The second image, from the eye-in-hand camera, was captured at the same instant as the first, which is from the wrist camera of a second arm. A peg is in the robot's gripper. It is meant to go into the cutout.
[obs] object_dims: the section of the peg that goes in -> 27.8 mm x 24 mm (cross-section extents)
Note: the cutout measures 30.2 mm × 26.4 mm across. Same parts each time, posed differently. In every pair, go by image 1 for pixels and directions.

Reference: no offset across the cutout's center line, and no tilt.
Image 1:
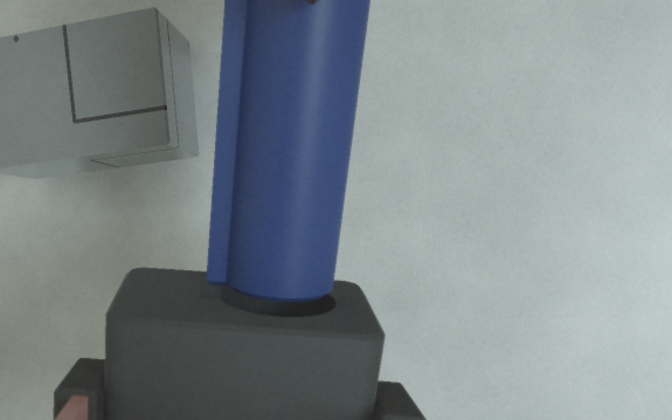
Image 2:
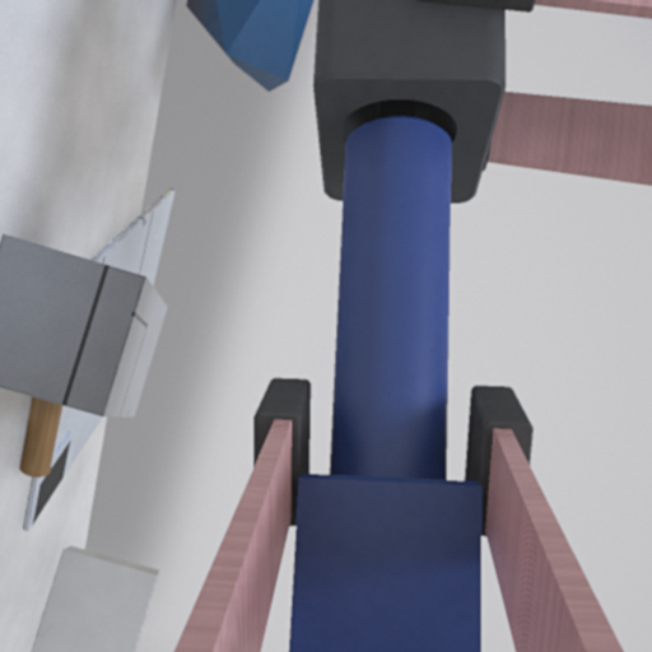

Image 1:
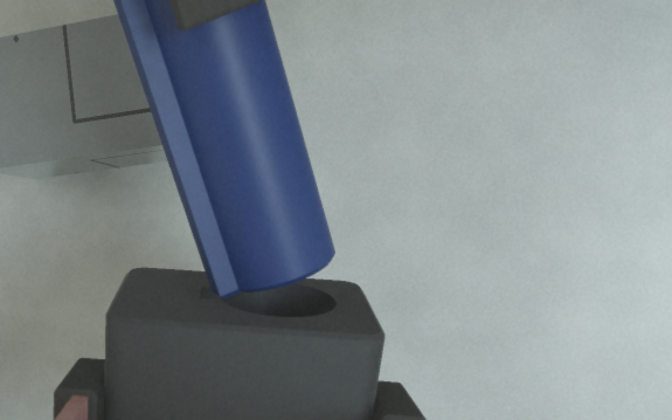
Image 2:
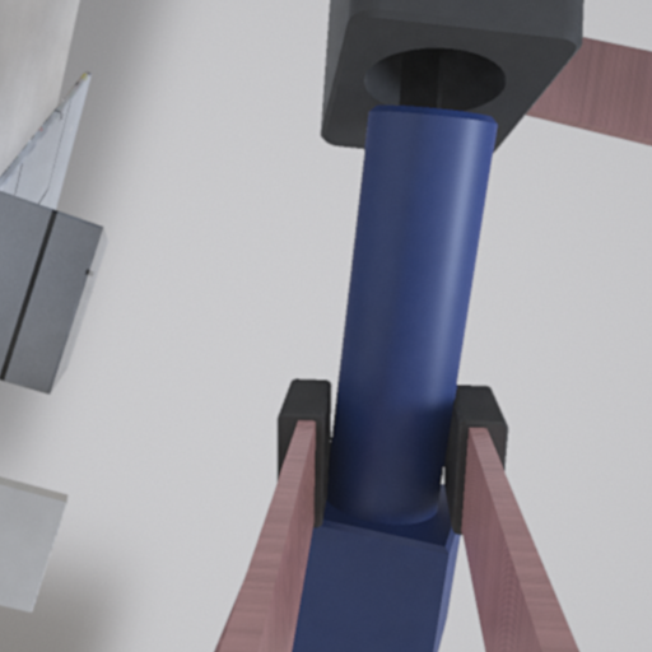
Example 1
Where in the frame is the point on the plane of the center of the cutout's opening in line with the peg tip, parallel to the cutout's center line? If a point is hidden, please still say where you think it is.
(280, 297)

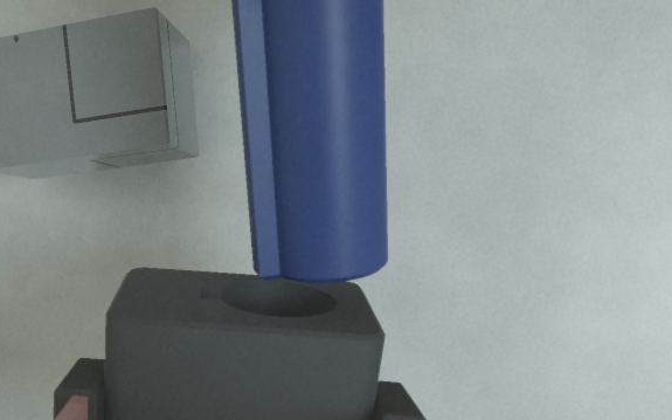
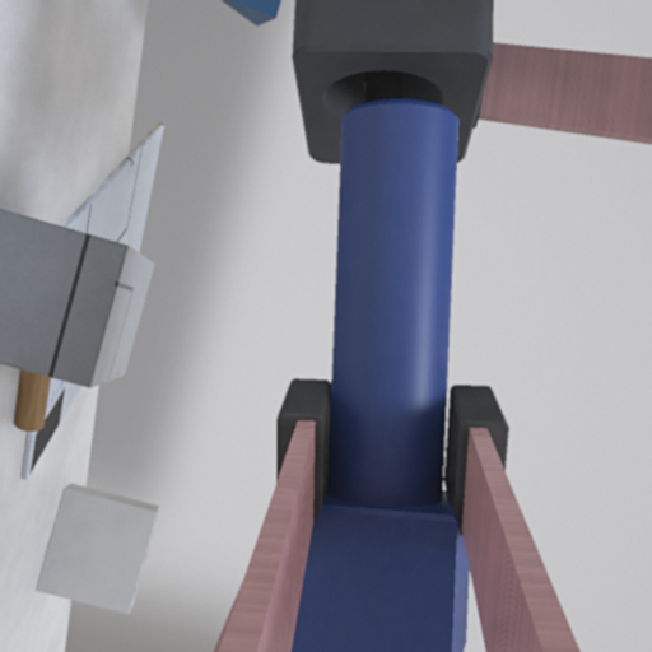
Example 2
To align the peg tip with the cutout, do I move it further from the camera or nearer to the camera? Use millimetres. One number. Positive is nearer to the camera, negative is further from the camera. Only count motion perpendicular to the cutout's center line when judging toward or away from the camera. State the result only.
-2.6
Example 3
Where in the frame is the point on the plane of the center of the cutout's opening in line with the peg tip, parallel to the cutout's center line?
(324, 305)

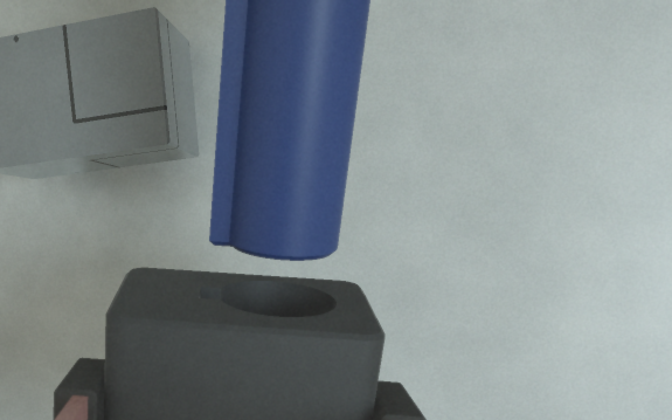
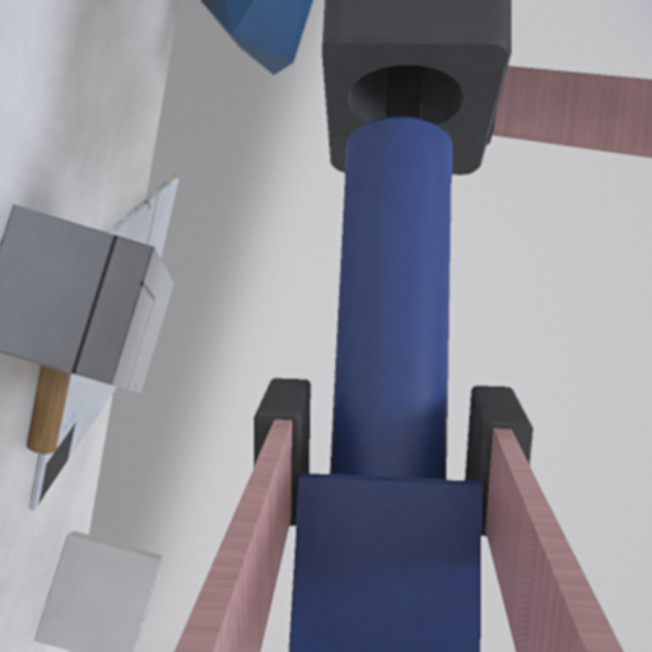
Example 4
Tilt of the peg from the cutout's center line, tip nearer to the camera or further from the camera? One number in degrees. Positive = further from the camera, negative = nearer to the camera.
-0.1
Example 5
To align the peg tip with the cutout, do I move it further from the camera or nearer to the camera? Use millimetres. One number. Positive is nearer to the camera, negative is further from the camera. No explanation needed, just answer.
+1.1
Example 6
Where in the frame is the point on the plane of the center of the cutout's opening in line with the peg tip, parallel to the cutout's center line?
(276, 296)

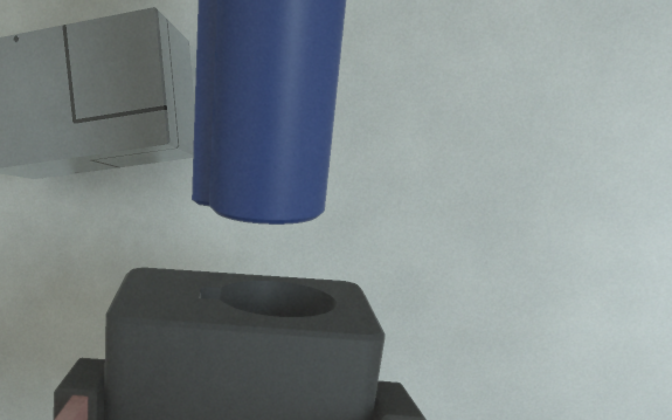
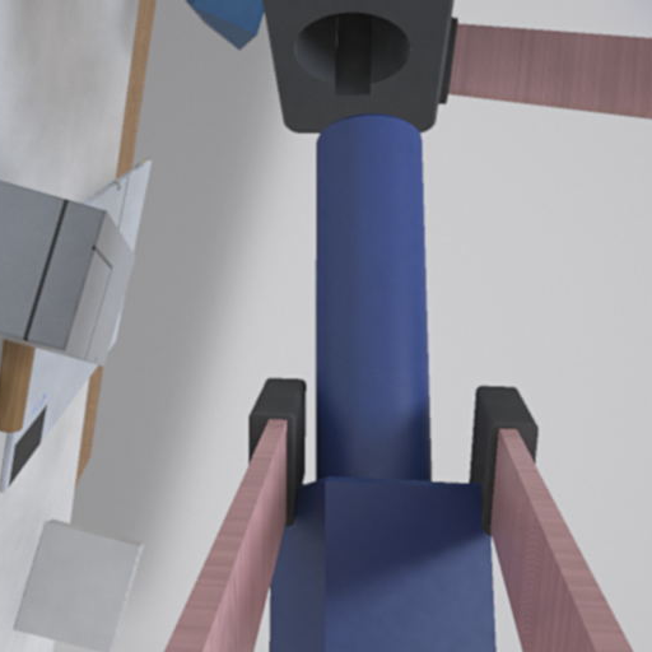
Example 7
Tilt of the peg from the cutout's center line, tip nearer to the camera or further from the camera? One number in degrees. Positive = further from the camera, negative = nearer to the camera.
+2.0
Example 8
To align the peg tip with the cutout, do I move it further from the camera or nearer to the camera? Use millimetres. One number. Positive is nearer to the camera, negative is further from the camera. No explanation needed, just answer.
-4.5
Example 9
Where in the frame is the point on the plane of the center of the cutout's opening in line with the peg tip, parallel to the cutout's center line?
(257, 302)
